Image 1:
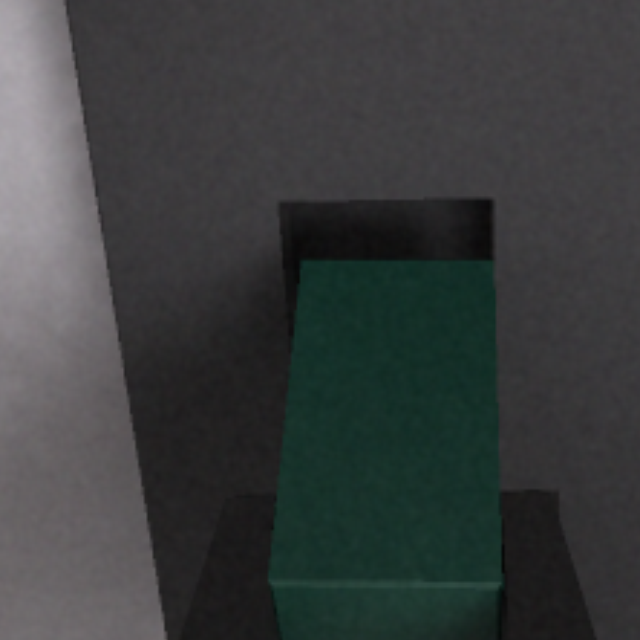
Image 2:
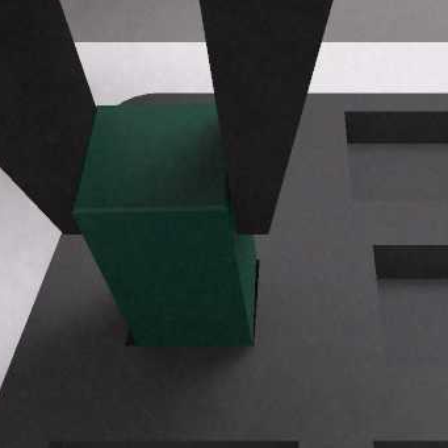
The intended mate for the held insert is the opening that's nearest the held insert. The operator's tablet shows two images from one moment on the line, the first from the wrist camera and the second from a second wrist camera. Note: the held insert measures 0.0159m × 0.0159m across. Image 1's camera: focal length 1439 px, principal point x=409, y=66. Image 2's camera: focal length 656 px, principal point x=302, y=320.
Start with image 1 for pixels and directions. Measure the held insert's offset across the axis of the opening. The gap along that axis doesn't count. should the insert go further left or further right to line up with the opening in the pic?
further left
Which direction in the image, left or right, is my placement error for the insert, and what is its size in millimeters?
Right, 1.1 mm
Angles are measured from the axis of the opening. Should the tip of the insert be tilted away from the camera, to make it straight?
Yes
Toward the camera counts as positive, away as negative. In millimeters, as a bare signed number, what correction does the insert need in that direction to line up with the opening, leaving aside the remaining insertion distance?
1.8
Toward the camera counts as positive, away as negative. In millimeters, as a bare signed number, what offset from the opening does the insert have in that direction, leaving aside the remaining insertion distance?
-1.8
